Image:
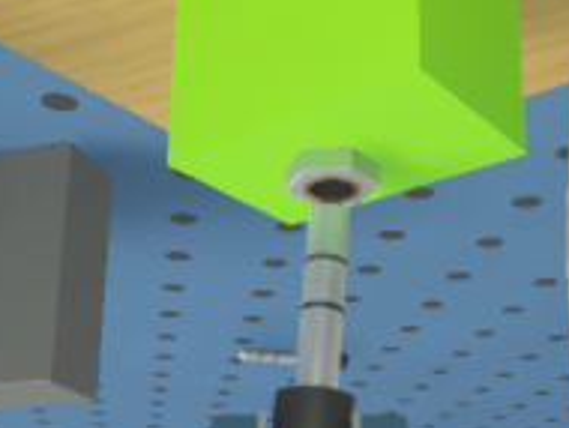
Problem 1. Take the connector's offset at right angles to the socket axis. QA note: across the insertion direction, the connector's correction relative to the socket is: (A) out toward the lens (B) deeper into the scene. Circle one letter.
A
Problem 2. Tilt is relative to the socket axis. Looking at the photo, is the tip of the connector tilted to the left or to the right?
To the right.
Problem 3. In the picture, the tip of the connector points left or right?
right
